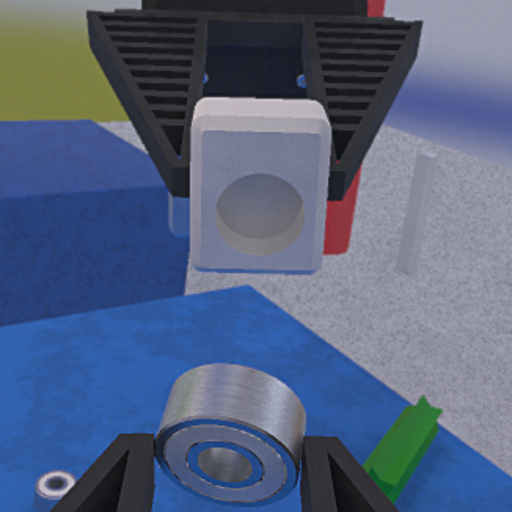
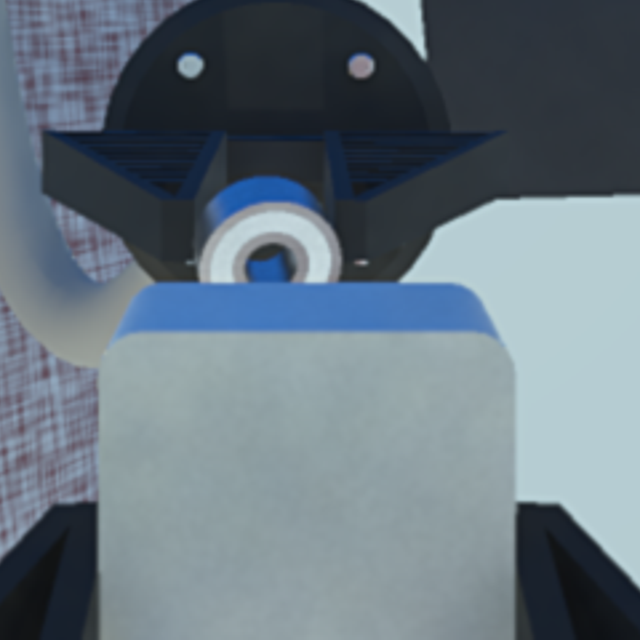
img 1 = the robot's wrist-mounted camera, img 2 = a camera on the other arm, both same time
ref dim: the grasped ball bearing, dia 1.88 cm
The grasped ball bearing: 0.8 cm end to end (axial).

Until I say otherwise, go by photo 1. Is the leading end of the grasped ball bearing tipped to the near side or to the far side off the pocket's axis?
near side

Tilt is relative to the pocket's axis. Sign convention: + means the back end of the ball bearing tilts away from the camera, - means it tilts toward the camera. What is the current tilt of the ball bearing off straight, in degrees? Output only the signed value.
+14.2

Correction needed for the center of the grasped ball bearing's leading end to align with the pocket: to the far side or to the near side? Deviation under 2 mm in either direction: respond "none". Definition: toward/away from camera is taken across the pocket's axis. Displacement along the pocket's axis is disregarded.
none

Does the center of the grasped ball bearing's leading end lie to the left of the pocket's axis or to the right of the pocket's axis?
left

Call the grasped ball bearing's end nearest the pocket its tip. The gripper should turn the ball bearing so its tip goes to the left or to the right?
So the tip goes to the left.

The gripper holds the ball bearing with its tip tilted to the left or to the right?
The tip is tilted to the right.

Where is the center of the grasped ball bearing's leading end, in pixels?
[237, 411]

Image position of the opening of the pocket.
[260, 215]

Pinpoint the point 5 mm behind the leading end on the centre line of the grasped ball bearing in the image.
[229, 443]

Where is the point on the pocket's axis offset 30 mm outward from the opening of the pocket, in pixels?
[264, 287]

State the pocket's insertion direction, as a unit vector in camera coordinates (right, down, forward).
[-0.01, -0.33, 0.94]

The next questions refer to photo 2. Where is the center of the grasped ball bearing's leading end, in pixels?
[271, 267]

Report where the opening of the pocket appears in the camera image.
[310, 457]

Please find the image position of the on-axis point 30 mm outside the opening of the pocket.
[308, 347]

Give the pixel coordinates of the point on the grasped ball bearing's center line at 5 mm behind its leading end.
[265, 249]

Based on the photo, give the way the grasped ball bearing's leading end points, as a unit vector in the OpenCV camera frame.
[0.18, 0.29, -0.94]

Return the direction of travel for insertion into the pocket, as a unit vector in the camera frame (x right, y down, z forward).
[0.00, 0.05, -1.00]

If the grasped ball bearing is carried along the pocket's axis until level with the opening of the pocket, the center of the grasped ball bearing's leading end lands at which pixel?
[254, 448]

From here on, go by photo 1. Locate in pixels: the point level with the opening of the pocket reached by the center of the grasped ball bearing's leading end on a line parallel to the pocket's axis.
[238, 218]
